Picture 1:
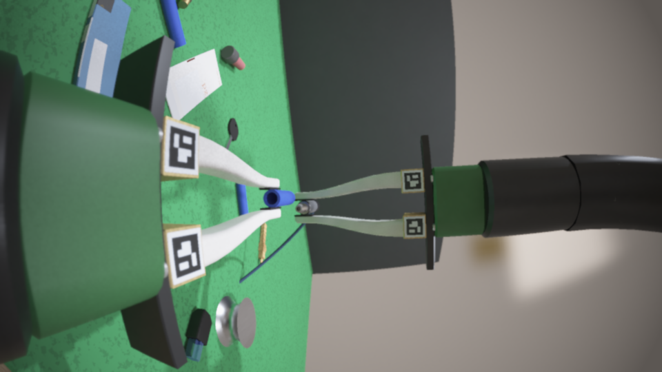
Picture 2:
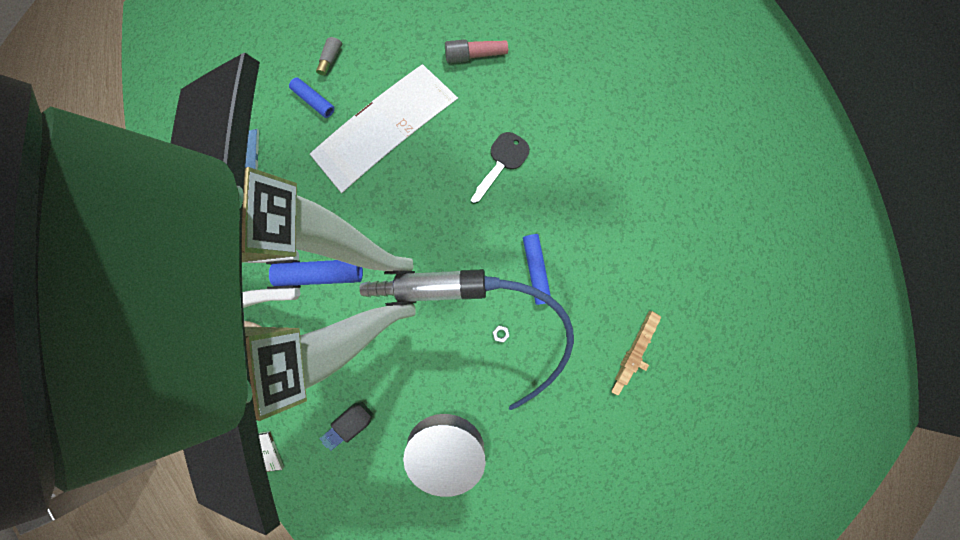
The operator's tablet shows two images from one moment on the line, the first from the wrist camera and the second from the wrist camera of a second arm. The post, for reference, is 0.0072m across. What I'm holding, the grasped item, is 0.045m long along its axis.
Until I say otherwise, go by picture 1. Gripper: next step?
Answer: Swing the grasped item's rear end 5 deg further from the camera, pivoting on its leading end. Shift the grasped item 9.2 mm toward the bottom of the picture and 6.3 mm nearer to the camera. Then push it straight on.
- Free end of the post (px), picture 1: [298, 208]
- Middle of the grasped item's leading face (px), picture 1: [288, 197]
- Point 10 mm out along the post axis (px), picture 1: [294, 209]
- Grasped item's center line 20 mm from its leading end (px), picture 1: [281, 198]
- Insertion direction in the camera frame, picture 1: [0.15, 0.03, 0.99]
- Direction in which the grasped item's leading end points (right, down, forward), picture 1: [0.06, 0.04, 1.00]
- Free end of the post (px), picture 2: [361, 289]
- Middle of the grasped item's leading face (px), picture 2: [359, 270]
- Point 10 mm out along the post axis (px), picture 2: [341, 290]
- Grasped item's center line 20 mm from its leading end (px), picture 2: [320, 272]
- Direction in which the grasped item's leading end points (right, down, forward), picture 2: [1.00, -0.05, 0.03]
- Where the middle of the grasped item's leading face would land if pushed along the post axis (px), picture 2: [366, 270]
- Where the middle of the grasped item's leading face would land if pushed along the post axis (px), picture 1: [289, 197]
